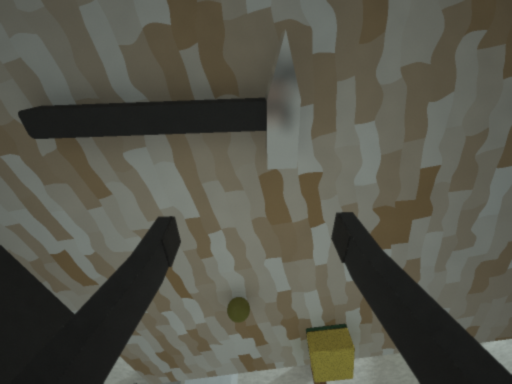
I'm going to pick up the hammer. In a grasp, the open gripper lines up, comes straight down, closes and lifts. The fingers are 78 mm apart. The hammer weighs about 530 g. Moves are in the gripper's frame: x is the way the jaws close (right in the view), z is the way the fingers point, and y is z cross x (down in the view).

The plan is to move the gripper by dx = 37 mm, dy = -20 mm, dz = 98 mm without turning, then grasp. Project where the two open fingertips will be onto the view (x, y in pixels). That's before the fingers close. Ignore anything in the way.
[251, 133] and [345, 131]

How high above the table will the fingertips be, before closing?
32 mm

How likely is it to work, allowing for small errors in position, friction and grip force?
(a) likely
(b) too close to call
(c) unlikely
c
